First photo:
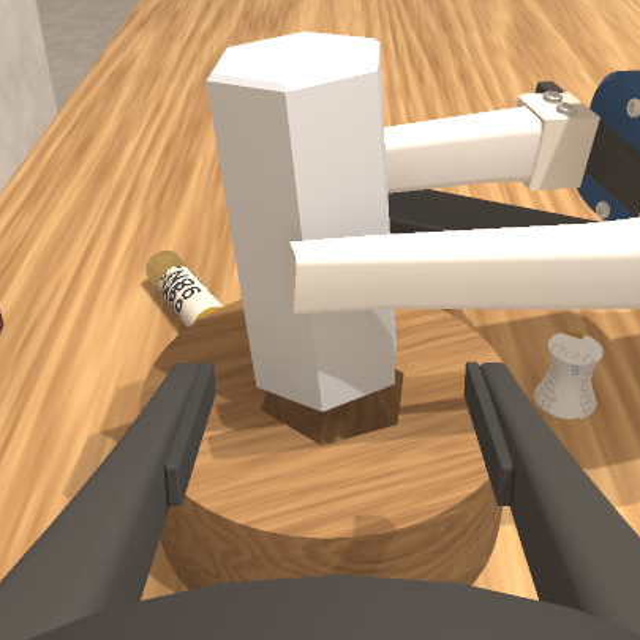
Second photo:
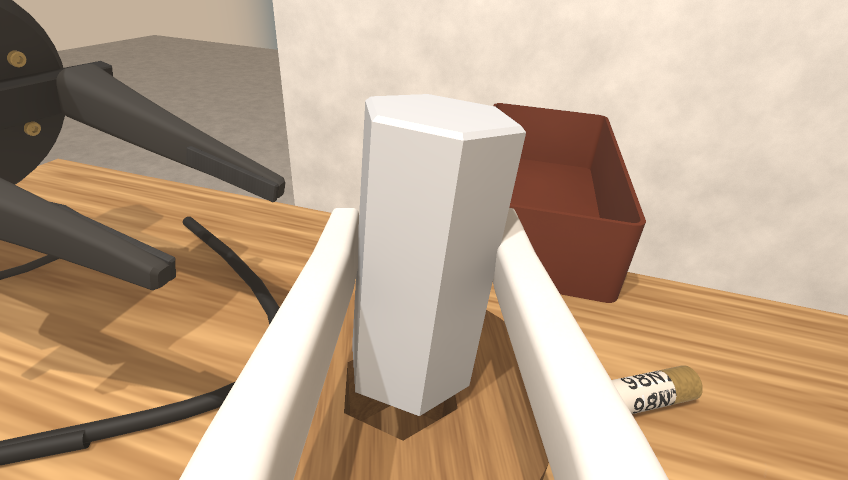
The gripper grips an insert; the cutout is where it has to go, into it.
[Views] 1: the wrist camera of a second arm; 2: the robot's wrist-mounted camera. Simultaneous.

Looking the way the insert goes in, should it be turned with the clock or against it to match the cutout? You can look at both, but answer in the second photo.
With it

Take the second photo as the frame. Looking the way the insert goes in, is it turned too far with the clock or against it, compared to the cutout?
Against it

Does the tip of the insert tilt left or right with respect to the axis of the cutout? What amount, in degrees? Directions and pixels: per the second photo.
3° left

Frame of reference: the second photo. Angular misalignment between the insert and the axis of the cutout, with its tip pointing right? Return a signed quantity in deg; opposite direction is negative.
-3

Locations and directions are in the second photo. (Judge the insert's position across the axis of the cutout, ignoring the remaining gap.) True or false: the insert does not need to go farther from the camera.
True

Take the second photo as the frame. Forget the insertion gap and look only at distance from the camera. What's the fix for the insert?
Move it toward the camera.

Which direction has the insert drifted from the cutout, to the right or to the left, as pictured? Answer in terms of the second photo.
It has drifted to the right.

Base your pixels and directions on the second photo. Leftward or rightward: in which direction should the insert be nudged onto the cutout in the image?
Leftward

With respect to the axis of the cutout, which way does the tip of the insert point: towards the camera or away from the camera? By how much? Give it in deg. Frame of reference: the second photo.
4° towards

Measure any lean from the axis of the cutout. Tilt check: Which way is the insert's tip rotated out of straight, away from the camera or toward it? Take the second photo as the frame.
The tip is rotated 4° toward the camera.
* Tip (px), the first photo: [328, 364]
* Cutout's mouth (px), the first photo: [334, 391]
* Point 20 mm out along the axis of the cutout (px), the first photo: [334, 329]
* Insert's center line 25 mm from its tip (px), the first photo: [319, 282]
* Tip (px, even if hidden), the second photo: [408, 367]
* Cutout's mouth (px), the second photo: [400, 384]
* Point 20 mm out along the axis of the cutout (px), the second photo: [402, 339]
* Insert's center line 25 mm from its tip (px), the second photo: [416, 303]
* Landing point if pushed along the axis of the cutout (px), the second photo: [407, 382]
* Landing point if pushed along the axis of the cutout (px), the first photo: [328, 385]
